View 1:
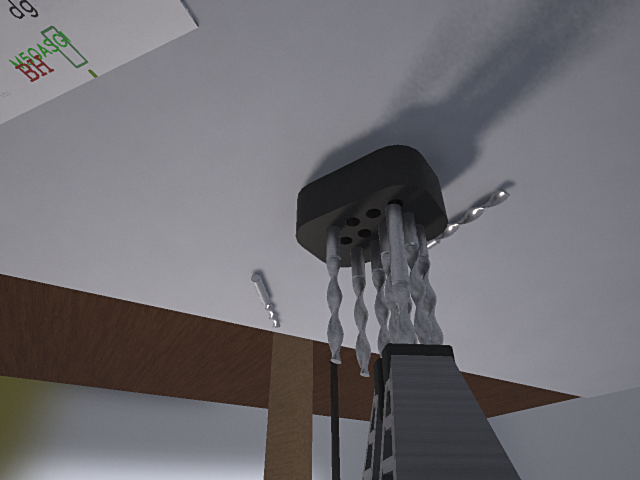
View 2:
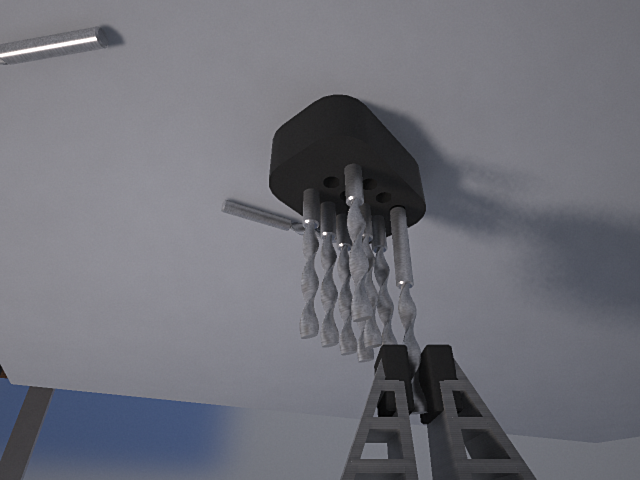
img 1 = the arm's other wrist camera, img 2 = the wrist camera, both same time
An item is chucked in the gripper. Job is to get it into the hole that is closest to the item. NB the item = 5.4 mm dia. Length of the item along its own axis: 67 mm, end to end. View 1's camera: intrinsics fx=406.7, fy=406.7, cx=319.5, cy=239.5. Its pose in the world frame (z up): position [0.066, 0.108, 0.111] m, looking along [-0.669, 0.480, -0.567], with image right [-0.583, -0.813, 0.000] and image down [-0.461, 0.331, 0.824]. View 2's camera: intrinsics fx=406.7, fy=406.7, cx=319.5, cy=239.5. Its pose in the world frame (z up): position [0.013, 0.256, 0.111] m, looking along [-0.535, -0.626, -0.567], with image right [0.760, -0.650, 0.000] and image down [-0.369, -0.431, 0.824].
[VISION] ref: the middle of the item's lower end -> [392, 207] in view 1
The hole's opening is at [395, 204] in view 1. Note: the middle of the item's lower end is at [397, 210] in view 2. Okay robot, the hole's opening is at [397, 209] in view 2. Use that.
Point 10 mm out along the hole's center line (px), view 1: [398, 227]
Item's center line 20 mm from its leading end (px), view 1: [398, 256]
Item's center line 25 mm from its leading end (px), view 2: [403, 271]
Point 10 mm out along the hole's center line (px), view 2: [400, 232]
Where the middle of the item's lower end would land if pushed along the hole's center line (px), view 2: [397, 208]
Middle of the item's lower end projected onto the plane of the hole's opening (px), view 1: [392, 204]

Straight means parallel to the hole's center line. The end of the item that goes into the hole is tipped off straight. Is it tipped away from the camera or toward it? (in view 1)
toward

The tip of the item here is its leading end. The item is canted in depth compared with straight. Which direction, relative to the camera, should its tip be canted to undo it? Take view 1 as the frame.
Away from the camera
